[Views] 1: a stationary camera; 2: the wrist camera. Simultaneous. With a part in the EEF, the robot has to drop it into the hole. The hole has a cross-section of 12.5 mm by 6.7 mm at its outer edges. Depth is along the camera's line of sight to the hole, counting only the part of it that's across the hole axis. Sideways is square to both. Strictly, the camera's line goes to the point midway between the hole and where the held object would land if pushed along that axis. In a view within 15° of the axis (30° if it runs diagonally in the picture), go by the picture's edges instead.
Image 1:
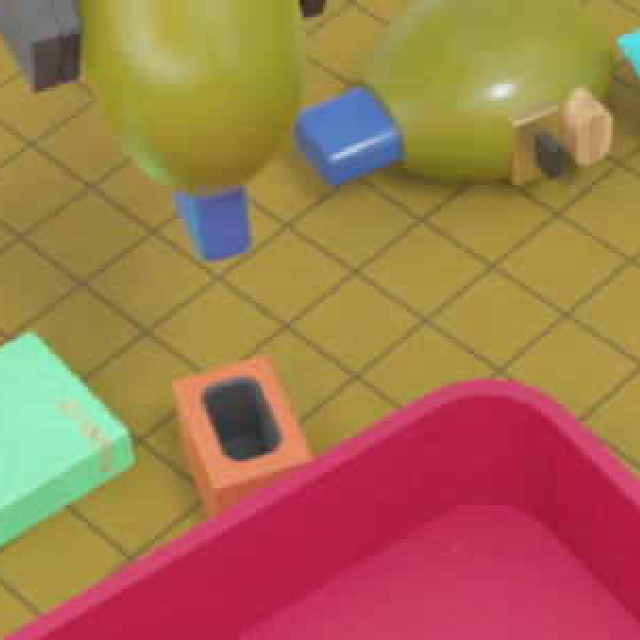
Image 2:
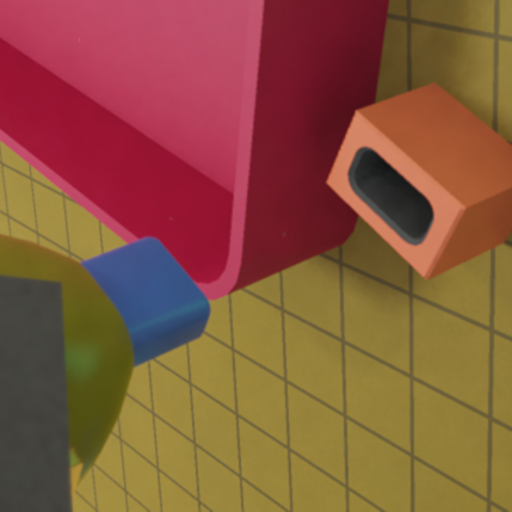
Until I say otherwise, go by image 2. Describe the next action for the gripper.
It's lined up and straight, so slide it straight in.
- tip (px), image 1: [213, 223]
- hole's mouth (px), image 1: [241, 418]
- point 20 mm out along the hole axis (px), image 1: [225, 309]
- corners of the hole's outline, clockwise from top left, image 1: [201, 390], [251, 375], [282, 446], [230, 462]
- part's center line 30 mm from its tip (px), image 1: [182, 11]
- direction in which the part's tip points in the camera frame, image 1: [0.06, 0.60, 0.80]
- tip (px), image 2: [175, 285]
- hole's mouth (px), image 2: [389, 195]
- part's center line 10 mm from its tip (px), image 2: [101, 316]
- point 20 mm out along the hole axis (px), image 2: [271, 245]
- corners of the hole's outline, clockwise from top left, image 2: [363, 144], [435, 209], [415, 247], [347, 182]
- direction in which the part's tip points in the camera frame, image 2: [0.83, -0.24, 0.50]
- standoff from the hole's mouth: 34.2 mm
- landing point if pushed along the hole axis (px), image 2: [389, 195]
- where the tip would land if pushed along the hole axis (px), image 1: [241, 418]
